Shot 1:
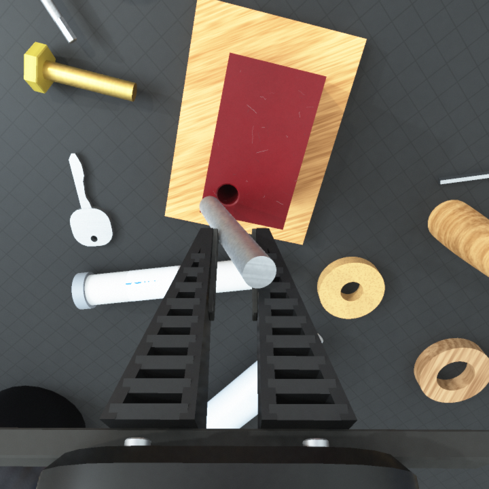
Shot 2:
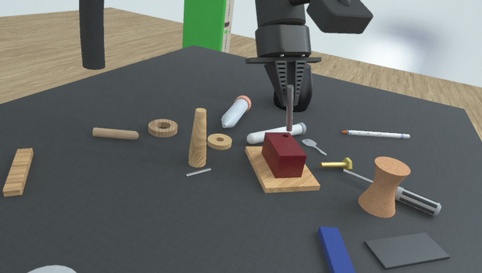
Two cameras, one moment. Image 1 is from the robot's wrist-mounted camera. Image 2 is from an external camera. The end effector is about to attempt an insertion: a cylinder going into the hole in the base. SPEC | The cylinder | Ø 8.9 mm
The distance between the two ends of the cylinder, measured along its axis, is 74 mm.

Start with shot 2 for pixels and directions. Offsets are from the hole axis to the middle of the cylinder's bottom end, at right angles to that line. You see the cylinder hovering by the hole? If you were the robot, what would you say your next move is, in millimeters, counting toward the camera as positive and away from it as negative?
+6.8 mm
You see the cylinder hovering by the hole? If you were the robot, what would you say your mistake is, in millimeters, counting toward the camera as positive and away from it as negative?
-6.8 mm
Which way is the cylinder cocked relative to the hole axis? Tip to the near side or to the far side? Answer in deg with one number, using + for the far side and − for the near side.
13
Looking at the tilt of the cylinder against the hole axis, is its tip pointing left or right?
right
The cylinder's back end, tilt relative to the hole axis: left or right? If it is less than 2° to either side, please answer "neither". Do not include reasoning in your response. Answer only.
left
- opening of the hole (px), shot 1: (227, 195)
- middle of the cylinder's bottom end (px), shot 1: (209, 206)
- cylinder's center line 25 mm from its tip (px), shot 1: (221, 221)
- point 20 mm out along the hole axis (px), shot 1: (225, 210)
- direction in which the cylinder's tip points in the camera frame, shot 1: [-0.25, -0.32, 0.91]
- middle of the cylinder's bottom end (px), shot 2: (289, 129)
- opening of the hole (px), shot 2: (285, 135)
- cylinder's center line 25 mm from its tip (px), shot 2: (289, 116)
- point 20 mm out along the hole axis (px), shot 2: (287, 123)
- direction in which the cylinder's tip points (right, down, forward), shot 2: [0.07, 0.77, 0.63]
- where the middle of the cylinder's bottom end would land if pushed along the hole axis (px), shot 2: (288, 134)
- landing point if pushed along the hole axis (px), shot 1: (211, 201)
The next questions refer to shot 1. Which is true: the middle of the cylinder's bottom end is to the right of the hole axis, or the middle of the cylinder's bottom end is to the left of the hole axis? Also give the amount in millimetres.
left, 6.6 mm
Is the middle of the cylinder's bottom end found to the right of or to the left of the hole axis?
left
